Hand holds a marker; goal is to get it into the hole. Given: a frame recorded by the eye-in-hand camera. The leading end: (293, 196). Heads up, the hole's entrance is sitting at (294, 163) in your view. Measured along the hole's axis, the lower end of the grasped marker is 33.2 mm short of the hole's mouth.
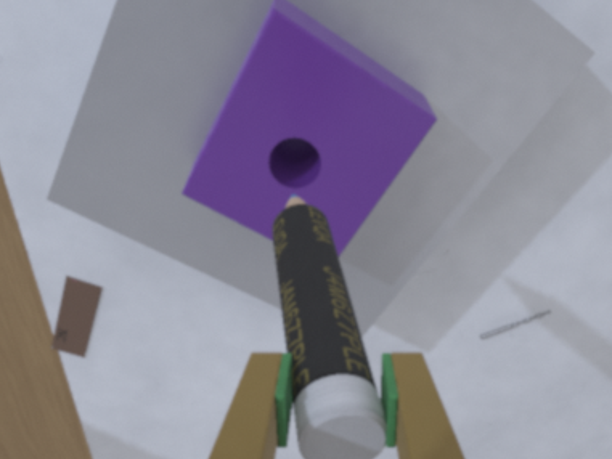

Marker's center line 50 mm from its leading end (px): (309, 270)
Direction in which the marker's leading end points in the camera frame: [-0.15, -0.62, 0.77]
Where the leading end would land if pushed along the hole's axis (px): (294, 161)
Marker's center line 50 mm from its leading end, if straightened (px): (291, 270)
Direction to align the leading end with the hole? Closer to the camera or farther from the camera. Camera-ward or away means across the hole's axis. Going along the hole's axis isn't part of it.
Farther
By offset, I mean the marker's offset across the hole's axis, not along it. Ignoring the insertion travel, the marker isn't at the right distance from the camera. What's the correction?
Move it farther from the camera.
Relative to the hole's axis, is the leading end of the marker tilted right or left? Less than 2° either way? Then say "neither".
Left
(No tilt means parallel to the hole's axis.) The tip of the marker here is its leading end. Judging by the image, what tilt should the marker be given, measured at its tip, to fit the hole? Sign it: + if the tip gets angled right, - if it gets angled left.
6°
